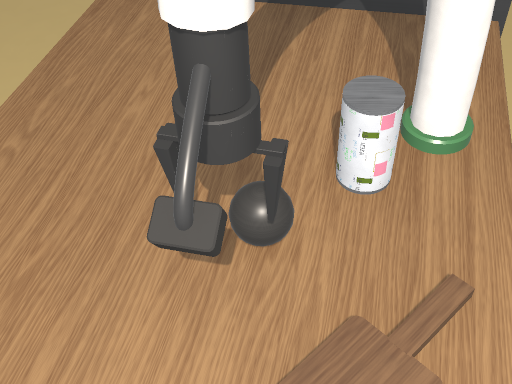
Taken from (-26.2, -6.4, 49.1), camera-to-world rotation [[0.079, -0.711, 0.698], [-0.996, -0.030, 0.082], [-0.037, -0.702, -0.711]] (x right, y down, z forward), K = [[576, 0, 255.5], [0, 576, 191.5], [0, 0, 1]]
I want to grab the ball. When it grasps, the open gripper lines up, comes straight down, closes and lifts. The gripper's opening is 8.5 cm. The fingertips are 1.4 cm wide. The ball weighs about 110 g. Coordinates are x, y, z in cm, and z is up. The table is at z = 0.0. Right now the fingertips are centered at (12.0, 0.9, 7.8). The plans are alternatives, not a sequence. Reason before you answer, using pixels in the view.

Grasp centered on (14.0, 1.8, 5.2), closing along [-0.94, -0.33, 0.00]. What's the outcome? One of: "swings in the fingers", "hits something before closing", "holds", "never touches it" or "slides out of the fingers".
Open fingertips: (214, 183) and (231, 240)
Their height above the table: 5.2 cm
Way in: clear.
Between the pads: nothing. They close 0.4 cm to the side of it.
Answer: never touches it

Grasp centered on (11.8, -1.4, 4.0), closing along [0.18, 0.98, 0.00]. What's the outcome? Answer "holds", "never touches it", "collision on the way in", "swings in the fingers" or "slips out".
Open fingertips: (213, 228) and (293, 242)
Their height above the table: 4.0 cm
Way in: clear.
The fingers overlap it by 1.5 cm from their tips.
They meet a corner or a slope.
That's too steep for friction to hold.
Answer: slips out
